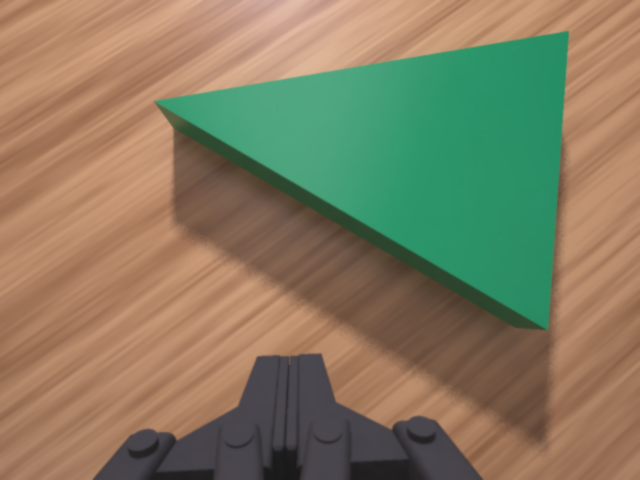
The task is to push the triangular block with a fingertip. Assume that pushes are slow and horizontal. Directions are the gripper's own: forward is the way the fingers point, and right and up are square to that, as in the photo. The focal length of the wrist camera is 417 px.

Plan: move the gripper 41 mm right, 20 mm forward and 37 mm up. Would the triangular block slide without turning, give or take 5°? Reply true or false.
false
